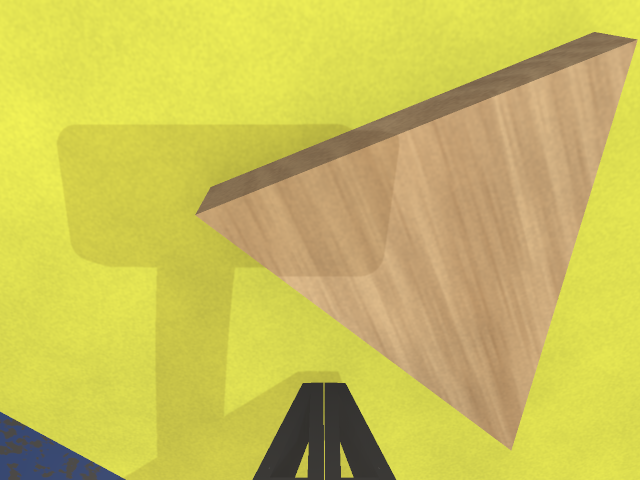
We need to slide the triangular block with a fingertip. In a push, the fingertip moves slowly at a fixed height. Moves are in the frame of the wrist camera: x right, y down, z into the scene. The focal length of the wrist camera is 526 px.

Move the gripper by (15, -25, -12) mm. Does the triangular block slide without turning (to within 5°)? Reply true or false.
true
